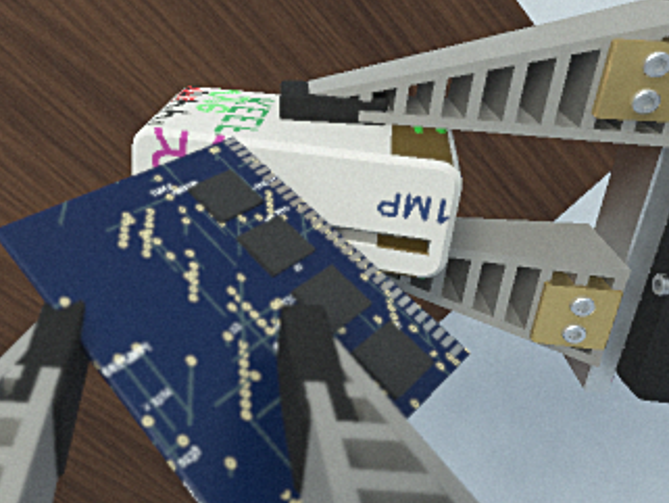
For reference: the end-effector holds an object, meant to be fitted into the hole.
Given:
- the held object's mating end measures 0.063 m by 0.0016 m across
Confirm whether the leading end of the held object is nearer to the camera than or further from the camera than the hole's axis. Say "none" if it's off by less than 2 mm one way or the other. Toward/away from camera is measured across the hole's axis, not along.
nearer
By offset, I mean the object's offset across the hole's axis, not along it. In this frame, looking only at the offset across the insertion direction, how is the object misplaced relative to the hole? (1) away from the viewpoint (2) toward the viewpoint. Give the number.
2
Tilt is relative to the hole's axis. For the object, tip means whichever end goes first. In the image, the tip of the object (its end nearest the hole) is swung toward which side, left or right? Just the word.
right
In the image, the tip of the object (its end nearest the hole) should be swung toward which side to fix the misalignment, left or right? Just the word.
left
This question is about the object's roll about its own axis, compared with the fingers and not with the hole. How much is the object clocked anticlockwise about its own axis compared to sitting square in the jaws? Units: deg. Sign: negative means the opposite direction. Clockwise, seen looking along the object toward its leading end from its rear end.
-24
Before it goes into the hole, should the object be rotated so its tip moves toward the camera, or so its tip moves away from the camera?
It should be rotated so its tip moves away from the camera.
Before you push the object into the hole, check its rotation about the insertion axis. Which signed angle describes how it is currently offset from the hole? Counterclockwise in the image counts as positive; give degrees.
-24°
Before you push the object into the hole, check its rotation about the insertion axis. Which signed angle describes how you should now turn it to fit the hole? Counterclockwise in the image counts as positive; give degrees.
+24°
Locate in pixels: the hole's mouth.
(282, 224)
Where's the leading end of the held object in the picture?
(338, 235)
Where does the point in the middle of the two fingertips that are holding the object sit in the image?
(182, 332)
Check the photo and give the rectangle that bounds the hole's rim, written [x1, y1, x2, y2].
[152, 198, 430, 253]
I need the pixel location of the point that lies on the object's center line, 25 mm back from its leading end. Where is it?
(261, 283)
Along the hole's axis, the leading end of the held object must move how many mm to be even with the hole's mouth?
16.9 mm
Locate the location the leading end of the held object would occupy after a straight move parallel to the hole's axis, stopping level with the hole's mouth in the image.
(344, 201)
